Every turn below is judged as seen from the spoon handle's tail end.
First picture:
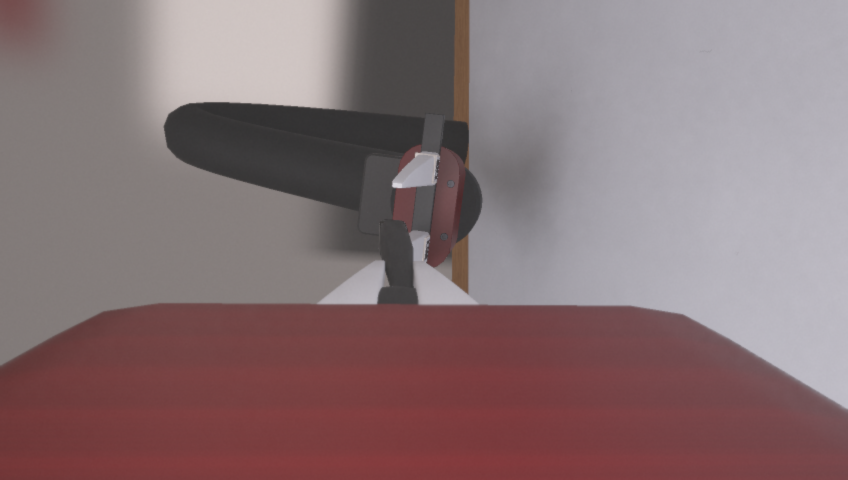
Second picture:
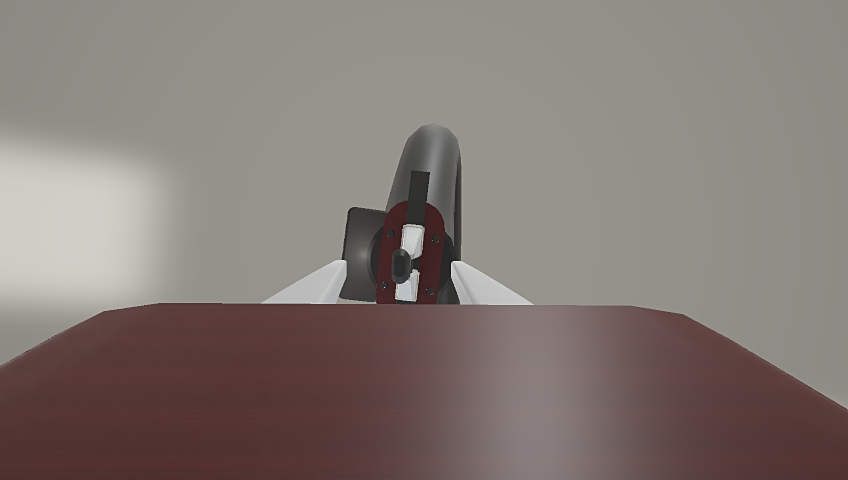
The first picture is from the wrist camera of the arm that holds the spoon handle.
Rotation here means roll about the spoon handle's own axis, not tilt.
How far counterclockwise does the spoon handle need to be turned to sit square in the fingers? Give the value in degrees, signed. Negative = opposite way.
4.5
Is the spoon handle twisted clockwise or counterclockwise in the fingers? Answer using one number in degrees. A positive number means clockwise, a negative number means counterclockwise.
4.5
